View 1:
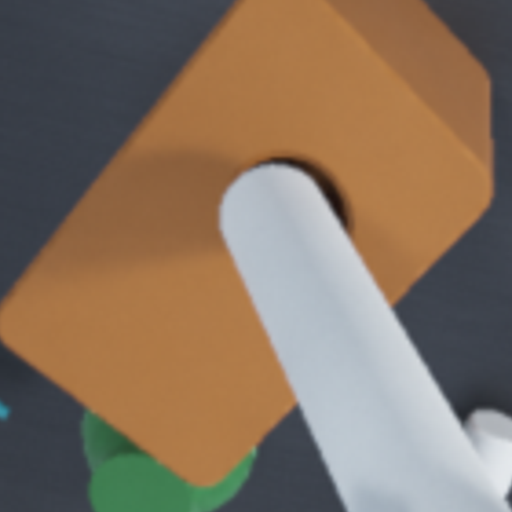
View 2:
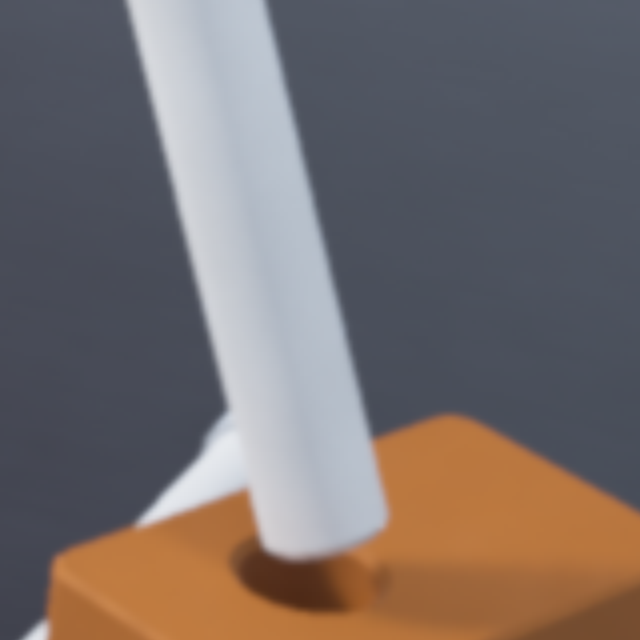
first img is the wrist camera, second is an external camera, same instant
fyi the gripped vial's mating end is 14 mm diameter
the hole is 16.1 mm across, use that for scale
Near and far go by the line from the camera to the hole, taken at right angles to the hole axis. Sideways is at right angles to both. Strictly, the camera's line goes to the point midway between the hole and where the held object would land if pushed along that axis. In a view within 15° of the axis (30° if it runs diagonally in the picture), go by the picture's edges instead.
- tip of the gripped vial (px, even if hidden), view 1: (271, 214)
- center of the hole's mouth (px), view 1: (287, 219)
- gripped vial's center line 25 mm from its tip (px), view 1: (320, 306)
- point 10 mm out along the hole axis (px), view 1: (277, 241)
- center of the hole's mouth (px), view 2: (310, 570)
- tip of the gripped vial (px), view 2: (327, 536)
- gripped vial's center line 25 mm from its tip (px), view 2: (275, 322)
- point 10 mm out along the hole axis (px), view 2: (322, 491)
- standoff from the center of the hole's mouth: 5.9 mm
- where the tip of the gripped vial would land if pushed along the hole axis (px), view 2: (320, 583)
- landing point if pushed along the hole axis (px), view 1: (277, 201)
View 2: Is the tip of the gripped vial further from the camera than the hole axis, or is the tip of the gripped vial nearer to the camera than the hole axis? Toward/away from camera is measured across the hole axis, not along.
nearer
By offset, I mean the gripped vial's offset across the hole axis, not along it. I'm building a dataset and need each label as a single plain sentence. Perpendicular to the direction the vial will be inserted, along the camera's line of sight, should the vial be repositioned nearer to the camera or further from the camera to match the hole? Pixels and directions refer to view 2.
It should be repositioned further from the camera.
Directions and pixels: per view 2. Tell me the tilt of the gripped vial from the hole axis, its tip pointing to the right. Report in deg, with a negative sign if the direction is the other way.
21
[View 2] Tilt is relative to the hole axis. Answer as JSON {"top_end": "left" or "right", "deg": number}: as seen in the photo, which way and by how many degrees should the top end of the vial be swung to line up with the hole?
{"top_end": "right", "deg": 21}
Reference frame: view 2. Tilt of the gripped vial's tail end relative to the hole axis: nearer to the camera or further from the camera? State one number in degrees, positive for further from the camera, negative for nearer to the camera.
9
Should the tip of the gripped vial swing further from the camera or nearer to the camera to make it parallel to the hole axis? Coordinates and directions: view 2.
further
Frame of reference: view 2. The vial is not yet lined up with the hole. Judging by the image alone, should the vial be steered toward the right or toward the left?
Toward the left
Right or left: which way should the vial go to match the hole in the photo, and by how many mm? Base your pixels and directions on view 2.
Left, 1.3 mm
